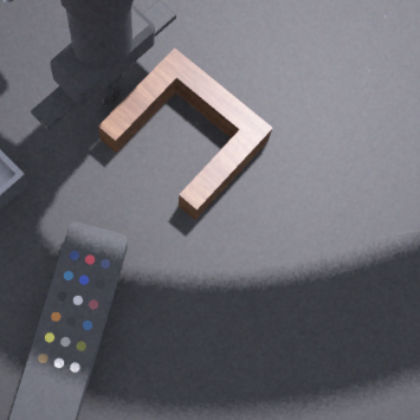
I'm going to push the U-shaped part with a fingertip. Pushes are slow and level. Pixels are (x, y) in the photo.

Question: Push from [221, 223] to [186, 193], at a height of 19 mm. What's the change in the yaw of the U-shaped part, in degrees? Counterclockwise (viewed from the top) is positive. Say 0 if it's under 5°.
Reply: -13
